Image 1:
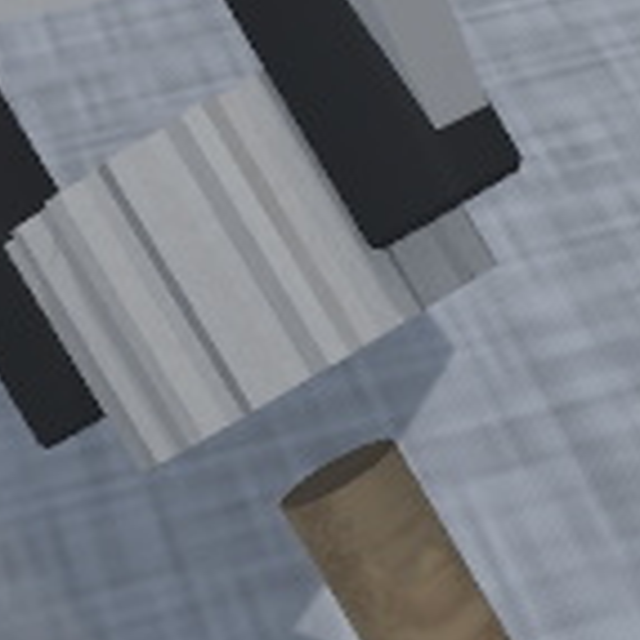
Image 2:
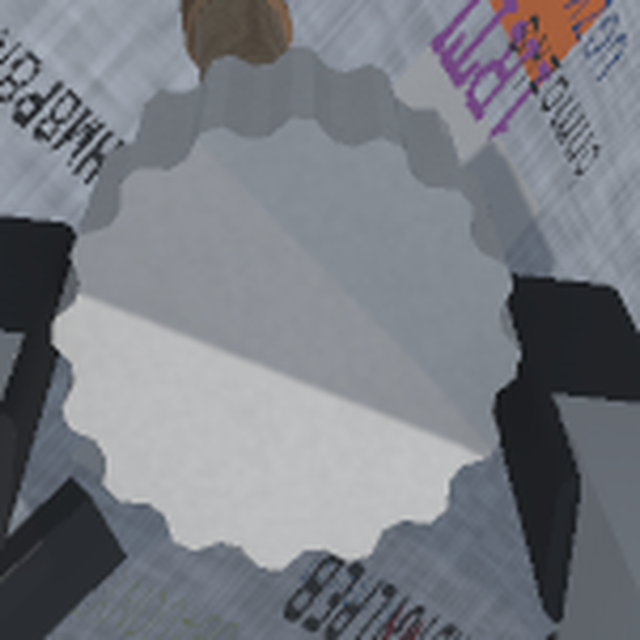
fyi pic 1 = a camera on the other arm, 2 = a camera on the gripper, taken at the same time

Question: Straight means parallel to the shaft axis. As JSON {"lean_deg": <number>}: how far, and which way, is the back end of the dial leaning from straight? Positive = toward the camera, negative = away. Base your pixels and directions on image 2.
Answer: {"lean_deg": 8}

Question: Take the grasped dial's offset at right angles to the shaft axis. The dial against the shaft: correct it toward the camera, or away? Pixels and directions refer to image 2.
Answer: away

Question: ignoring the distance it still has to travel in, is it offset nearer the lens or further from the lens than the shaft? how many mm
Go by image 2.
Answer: nearer the lens, 4 mm

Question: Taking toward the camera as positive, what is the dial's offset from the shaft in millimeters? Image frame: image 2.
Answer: 4 mm

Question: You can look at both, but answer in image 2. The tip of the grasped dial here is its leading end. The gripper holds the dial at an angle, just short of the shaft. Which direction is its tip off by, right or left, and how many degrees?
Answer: Right, 4 degrees

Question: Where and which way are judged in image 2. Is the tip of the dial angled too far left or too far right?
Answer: Too far right
